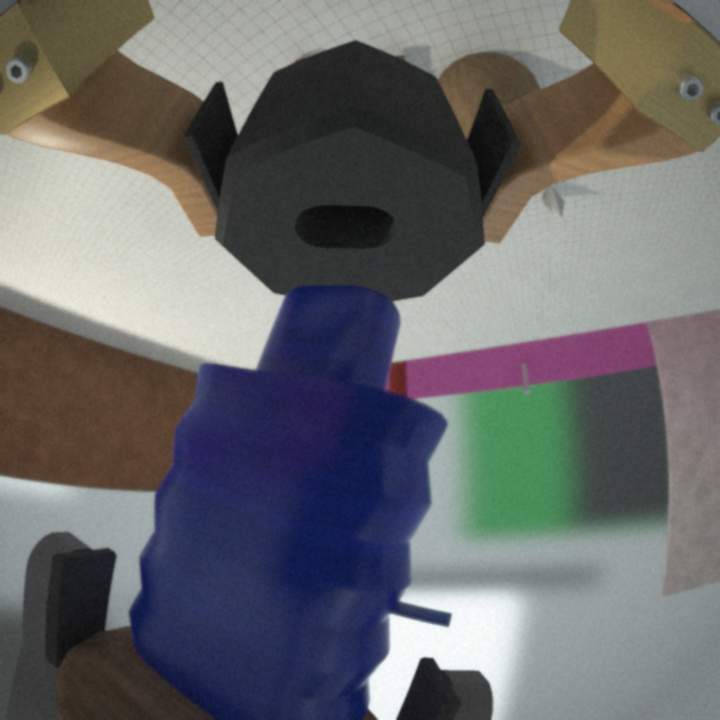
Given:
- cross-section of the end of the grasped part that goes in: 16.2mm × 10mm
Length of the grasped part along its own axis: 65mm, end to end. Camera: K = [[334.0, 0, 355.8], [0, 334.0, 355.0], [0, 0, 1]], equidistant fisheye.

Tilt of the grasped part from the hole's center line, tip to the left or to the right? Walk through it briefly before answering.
Tip at (341, 307)
50 mm back along its center line: (233, 680)
If it were straight, that would be at (336, 697)
The difference has a component of 103.1 px to the left
At about 8.49 px/mm, that's 103.1 / 8.49 = 12.1 mm
Its rear end leans asin(12.1 / 50) = 14° that way, so its tip points to the right
Final answer: Right

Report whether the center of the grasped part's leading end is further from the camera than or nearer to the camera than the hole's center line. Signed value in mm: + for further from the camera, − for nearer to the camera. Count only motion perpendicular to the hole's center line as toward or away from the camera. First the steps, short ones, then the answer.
Tip at (341, 307), hole at (345, 228)
Gap along the axis ≈ 16.0 mm
Pushed straight in, it lands at (344, 220)
Its miss has a component of 8.3 px nearer to the camera
Scale that way ≈ 4.33 px/mm
Offset = 8.3 / 4.33 = 1.9 mm
Final answer: -1.9

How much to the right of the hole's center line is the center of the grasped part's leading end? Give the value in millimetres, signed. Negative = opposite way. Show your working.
Tip at (341, 307), hole at (345, 228)
Gap along the axis ≈ 16.0 mm
Pushed straight in, it lands at (344, 220)
Its miss has a component of 1.2 px to the left
Scale that way ≈ 6.33 px/mm
Offset = 1.2 / 6.33 = 0.2 mm
Final answer: -0.2

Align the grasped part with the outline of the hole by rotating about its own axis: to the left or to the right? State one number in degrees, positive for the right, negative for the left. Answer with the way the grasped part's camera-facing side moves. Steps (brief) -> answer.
Across its tip, its midline runs from (293, 306) to (397, 309)
Matched to the hole, that would run from (286, 294) to (398, 320)
So it's rolled about 21° to the left
Final answer: 21

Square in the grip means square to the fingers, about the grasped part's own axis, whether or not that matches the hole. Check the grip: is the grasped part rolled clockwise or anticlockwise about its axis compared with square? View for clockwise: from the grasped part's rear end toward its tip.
Anticlockwise

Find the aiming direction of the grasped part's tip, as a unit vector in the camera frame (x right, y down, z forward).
[0.25, -0.89, 0.38]
